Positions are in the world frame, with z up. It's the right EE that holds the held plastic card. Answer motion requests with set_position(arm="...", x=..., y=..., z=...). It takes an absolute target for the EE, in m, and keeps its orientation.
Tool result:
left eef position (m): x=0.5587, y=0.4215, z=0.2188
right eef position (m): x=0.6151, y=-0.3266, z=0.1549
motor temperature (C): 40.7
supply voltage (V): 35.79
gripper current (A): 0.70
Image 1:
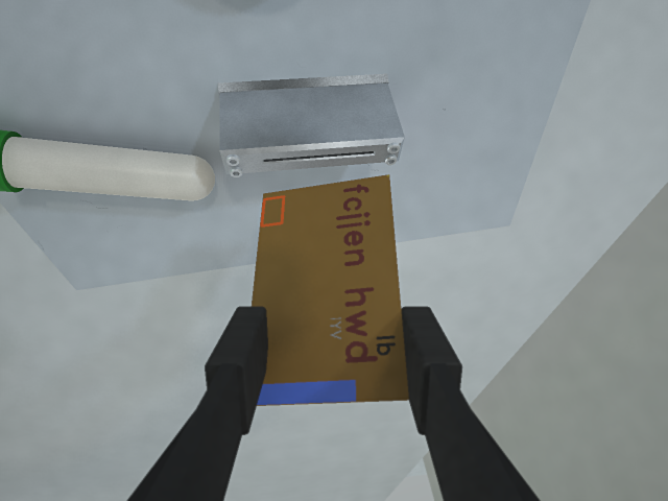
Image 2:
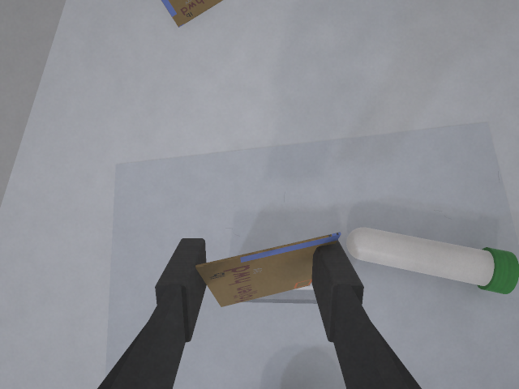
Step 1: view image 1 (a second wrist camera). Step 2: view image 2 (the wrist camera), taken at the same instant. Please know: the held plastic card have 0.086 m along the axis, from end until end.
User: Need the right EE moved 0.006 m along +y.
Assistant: set_position(arm="right", x=0.6151, y=-0.3206, z=0.1549)
